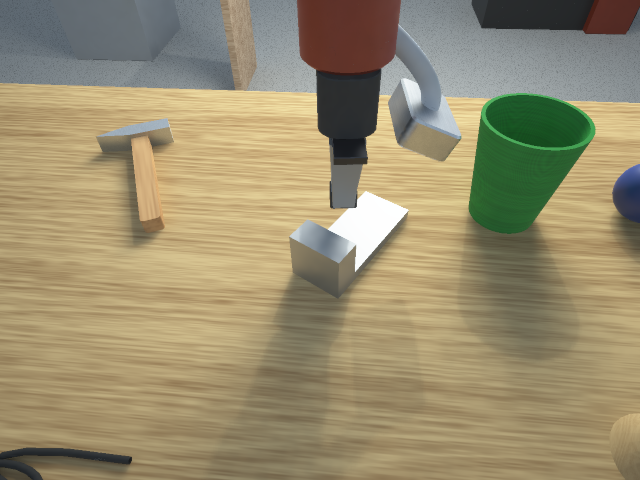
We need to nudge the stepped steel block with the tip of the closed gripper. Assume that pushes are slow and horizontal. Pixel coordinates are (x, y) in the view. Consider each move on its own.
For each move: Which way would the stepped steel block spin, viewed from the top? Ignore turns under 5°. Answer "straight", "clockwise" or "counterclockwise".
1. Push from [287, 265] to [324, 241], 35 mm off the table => straight
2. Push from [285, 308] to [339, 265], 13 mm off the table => counterclockwise
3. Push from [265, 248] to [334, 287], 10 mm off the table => counterclockwise
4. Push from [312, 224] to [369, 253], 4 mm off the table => clockwise
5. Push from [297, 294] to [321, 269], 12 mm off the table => straight
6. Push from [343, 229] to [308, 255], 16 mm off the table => counterclockwise
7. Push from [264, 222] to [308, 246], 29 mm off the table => counterclockwise
